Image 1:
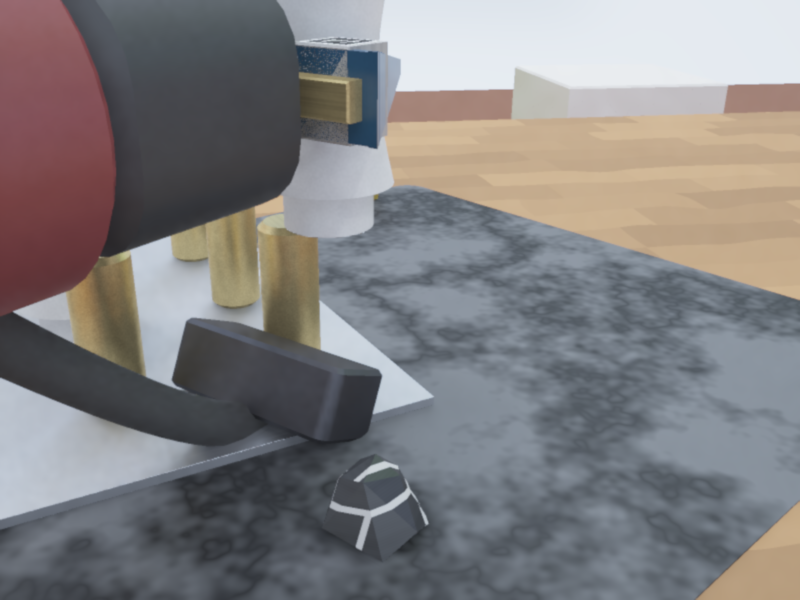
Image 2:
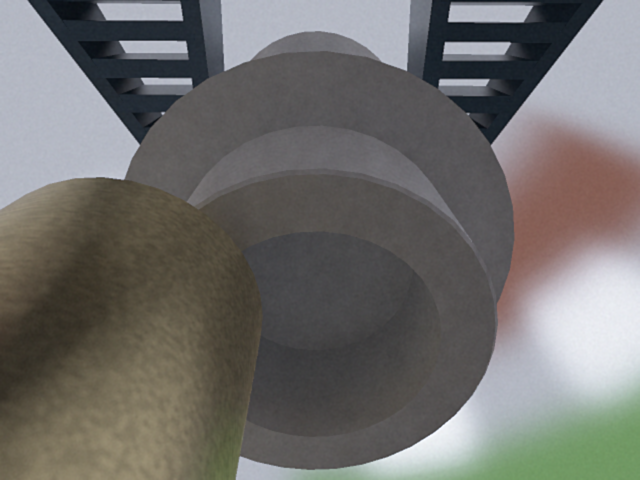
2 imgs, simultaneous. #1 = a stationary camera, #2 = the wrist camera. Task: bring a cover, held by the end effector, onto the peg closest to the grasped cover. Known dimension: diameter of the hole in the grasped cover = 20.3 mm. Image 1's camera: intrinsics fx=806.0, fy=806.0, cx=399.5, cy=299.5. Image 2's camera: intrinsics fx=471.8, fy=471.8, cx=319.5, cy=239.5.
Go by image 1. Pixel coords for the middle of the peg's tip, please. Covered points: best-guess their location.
(287, 220)
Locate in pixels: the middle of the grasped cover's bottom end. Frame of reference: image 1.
(329, 223)
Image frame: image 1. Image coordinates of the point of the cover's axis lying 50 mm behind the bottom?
(325, 67)
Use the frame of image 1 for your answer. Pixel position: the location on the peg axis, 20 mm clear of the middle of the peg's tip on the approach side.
(284, 161)
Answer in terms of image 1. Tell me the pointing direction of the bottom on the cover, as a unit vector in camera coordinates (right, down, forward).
[-0.01, 0.92, 0.40]
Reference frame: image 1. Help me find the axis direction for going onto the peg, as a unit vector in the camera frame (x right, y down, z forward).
[-0.01, 0.92, 0.40]
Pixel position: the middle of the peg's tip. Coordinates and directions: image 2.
(133, 295)
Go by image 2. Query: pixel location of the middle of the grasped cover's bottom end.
(315, 345)
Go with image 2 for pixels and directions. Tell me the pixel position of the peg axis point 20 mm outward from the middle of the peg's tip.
(194, 202)
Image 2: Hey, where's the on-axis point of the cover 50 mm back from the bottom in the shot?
(315, 167)
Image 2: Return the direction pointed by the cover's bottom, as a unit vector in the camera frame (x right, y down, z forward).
[0.01, 0.43, -0.90]
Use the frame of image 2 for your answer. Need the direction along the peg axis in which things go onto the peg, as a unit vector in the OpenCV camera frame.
[0.01, 0.43, -0.90]
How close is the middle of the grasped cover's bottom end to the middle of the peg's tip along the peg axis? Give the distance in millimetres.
0.1 mm
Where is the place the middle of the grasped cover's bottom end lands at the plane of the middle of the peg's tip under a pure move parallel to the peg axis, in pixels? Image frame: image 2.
(315, 346)
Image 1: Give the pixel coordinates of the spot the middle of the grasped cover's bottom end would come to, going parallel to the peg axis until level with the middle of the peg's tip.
(329, 224)
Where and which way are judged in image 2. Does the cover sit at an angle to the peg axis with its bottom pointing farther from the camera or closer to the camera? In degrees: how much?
0°
